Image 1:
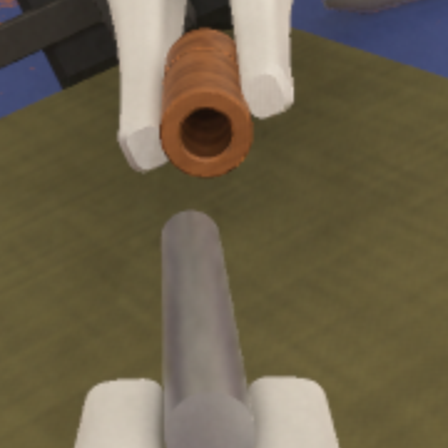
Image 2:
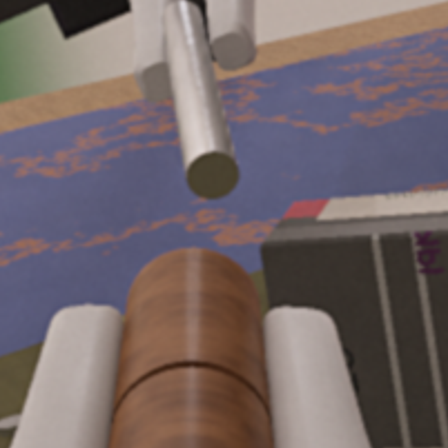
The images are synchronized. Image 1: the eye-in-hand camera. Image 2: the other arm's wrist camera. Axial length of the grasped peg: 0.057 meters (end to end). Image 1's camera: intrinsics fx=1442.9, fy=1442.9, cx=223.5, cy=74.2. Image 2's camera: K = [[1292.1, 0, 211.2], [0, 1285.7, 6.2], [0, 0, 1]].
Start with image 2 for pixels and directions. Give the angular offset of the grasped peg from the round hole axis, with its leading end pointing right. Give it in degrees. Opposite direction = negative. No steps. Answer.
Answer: 5
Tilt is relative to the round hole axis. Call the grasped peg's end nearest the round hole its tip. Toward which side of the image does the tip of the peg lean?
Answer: Right
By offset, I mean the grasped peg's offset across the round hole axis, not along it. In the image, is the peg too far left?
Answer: No
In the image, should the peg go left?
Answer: Yes
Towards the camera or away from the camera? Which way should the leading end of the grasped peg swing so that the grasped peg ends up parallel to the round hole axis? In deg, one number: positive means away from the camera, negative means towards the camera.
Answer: -6
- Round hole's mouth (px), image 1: [206, 134]
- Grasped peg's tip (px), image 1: [190, 239]
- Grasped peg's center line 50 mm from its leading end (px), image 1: [206, 401]
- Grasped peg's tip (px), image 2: [212, 175]
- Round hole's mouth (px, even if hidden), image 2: [193, 308]
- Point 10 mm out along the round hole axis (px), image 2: [194, 264]
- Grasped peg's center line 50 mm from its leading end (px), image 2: [184, 33]
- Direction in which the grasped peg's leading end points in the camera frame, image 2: [0.09, 0.33, -0.94]
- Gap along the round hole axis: 35.6 mm
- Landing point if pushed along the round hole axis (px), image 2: [215, 307]
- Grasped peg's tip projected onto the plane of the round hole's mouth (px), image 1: [191, 140]
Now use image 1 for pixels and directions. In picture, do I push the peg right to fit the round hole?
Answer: Yes
